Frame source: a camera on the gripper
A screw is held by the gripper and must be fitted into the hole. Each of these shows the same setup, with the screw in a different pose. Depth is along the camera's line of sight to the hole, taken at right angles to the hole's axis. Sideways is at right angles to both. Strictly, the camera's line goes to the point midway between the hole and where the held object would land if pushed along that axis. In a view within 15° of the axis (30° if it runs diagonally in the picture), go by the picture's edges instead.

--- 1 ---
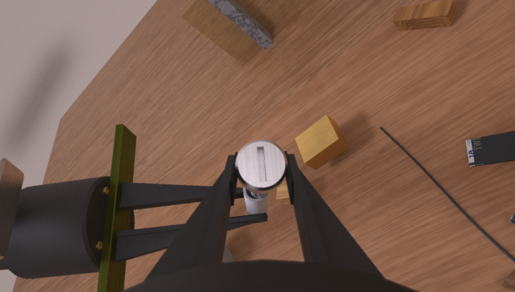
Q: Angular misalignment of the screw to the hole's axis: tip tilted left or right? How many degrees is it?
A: left, 1 degree

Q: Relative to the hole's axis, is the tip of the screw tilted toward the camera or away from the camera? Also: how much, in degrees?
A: away, 9 degrees
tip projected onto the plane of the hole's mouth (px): (259, 190)

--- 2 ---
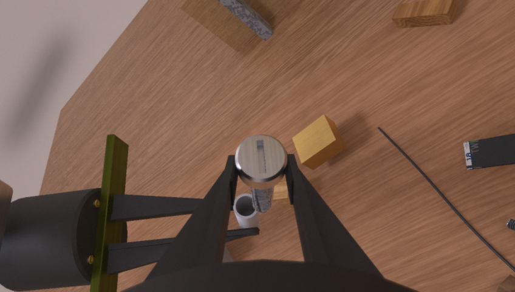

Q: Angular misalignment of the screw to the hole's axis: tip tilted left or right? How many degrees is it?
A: 0 degrees

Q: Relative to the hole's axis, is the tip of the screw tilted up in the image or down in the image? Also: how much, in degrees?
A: down, 2 degrees
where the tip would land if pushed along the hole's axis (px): (262, 205)

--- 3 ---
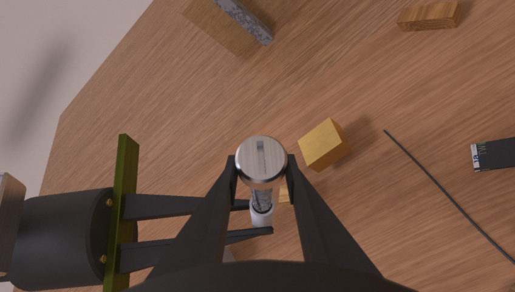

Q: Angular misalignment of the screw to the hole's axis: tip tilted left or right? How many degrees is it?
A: 0 degrees

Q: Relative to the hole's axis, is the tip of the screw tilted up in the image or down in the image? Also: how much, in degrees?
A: 0 degrees
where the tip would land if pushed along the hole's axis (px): (262, 203)

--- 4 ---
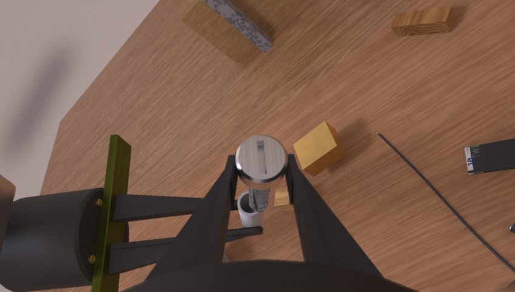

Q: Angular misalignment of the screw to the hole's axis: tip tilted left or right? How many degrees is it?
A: left, 2 degrees

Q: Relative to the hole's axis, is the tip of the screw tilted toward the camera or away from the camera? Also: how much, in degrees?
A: away, 1 degree
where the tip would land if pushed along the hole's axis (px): (258, 203)

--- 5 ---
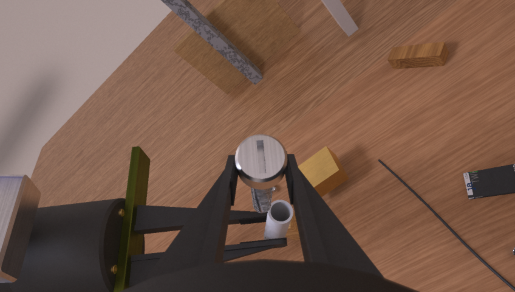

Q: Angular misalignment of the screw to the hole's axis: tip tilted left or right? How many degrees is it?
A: right, 2 degrees

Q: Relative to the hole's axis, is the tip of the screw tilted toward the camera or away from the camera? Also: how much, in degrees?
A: away, 6 degrees
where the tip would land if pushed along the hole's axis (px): (261, 208)

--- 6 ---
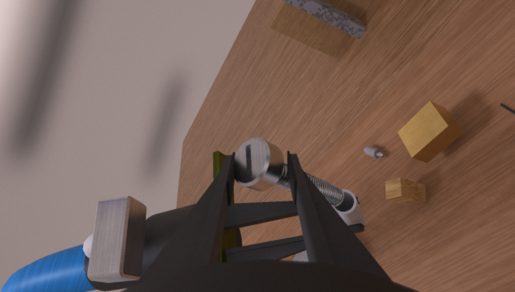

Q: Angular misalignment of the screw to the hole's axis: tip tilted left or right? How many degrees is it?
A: right, 19 degrees
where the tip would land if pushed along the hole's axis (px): (340, 204)

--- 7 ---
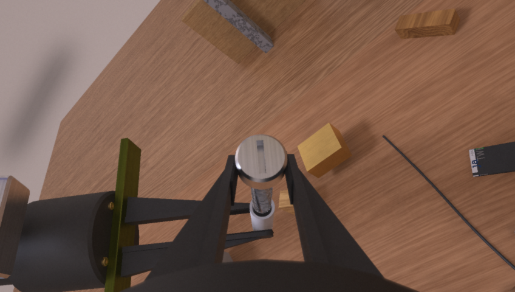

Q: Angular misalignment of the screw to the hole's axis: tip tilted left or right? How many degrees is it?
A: 0 degrees

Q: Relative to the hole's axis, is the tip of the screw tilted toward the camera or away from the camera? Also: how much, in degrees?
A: 0 degrees
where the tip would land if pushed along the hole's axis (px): (262, 206)

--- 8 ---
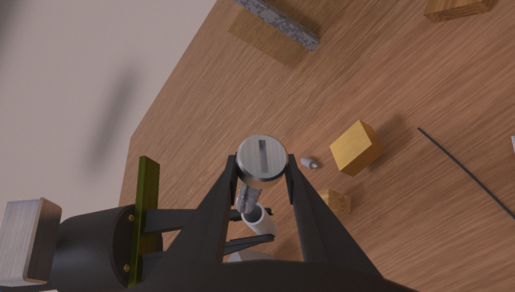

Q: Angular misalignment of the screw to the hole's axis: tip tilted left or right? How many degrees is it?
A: left, 20 degrees

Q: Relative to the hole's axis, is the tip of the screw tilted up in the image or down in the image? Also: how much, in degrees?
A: down, 1 degree
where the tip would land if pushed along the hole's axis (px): (252, 213)
